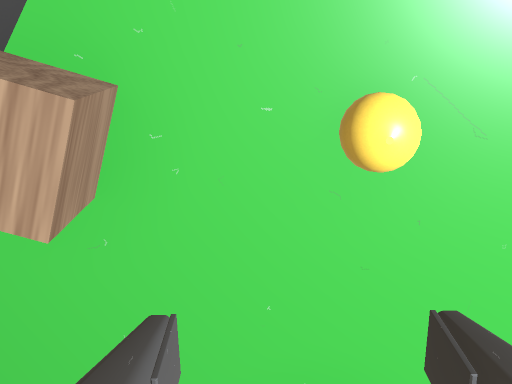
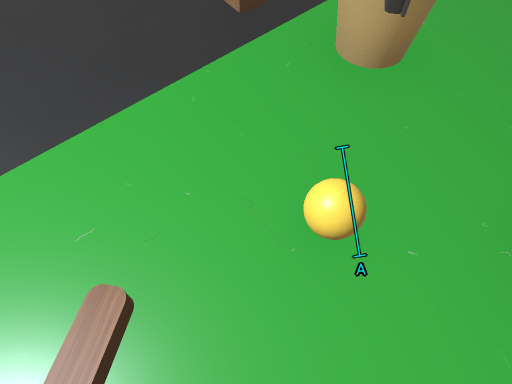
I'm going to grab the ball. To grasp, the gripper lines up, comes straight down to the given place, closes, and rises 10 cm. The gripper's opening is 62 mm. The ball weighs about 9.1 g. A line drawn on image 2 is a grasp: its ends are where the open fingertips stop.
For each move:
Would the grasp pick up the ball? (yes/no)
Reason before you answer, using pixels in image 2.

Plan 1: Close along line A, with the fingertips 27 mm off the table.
Open fingertips: [359, 255] and [342, 147]
Way in: clear.
The fingers overlap it by 4 mm from their tips.
They meet a corner or a slope.
That's too steep for friction to hold.
Answer: no
